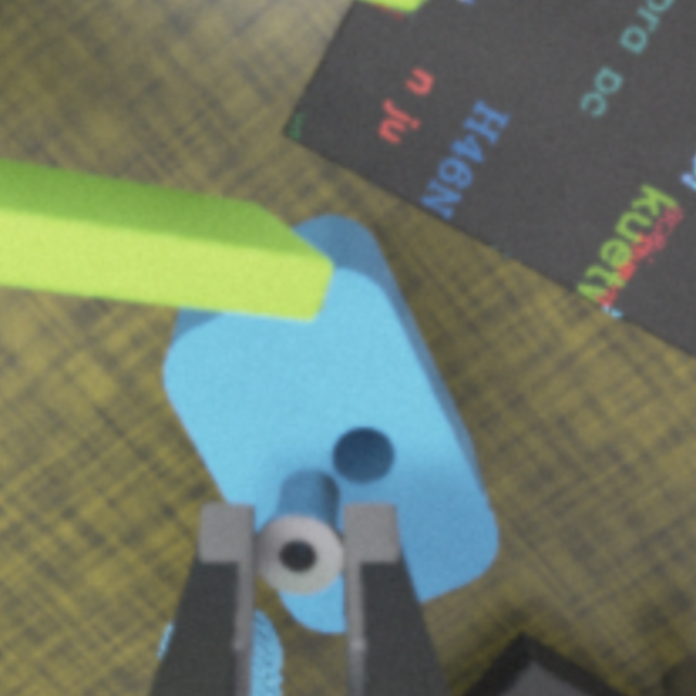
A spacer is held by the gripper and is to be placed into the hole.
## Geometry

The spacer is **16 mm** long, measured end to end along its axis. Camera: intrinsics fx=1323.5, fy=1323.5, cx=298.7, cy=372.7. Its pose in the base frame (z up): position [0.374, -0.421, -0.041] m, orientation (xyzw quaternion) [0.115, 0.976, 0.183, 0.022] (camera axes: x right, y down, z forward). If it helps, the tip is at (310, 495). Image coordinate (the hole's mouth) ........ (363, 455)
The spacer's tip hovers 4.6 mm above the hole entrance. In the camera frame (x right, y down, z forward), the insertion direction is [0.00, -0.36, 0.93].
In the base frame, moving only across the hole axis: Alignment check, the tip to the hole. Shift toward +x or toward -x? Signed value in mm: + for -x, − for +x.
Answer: 7.9
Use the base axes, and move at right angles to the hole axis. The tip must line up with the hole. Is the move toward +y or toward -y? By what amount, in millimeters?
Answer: -y, 2.0 mm
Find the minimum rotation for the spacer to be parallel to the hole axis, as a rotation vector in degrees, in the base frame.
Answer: [-1, -6, 0]
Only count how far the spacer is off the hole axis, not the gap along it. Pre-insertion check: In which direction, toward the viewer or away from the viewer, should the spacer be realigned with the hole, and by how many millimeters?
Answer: Toward the viewer, 3.3 mm
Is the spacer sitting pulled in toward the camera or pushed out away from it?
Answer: Pushed out away from the camera, 3.3 mm.
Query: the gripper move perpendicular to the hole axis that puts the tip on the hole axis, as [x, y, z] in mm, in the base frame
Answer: [-7.9, -2.0, 0.0]
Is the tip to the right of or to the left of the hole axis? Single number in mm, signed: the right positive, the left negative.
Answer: -7.5
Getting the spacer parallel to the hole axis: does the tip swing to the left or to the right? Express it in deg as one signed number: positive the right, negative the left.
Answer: -6
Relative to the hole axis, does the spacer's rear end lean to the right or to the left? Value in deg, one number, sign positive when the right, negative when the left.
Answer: -6
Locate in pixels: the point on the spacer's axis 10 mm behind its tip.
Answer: (303, 532)
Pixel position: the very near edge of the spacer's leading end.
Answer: (308, 468)
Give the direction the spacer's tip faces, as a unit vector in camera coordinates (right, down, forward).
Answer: [0.10, -0.37, 0.92]
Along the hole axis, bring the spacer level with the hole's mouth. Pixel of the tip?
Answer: (309, 480)
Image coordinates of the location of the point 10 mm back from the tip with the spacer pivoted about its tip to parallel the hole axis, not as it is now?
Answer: (310, 531)
